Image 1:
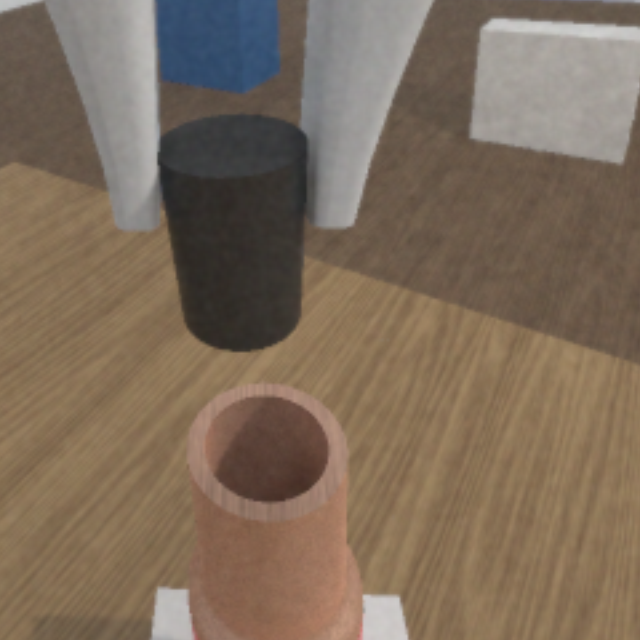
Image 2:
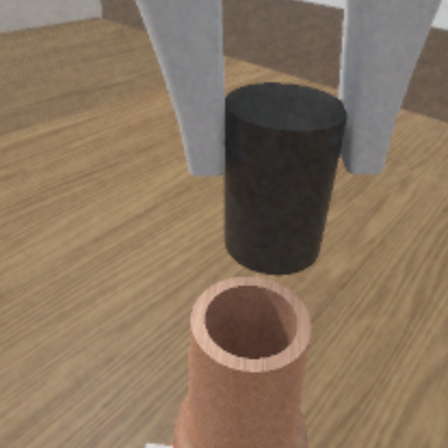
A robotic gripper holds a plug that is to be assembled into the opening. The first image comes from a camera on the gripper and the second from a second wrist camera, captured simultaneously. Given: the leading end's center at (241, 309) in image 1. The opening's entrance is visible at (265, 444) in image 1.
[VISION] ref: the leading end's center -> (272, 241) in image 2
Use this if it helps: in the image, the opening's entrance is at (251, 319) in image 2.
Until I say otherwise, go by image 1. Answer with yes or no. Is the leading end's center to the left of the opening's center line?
yes

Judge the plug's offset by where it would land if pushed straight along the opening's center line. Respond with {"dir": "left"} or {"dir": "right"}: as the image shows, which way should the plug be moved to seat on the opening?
{"dir": "right"}

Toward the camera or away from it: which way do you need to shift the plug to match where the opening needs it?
Toward

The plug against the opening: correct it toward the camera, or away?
toward the camera

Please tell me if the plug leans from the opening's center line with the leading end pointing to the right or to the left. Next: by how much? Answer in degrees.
0°
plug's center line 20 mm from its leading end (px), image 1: (235, 212)
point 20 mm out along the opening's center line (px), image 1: (261, 362)
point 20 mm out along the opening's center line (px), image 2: (257, 253)
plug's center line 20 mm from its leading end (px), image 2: (280, 161)
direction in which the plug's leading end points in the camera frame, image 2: [-0.06, 0.93, 0.37]
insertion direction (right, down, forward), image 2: [-0.07, 0.93, 0.37]
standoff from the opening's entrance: 27.6 mm
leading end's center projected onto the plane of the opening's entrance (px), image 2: (262, 336)
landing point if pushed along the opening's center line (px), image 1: (249, 422)

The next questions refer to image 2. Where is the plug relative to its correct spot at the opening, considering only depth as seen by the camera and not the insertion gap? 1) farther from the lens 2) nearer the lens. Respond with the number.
2

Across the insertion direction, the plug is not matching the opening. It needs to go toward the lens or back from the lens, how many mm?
Back from the lens, 4.8 mm.
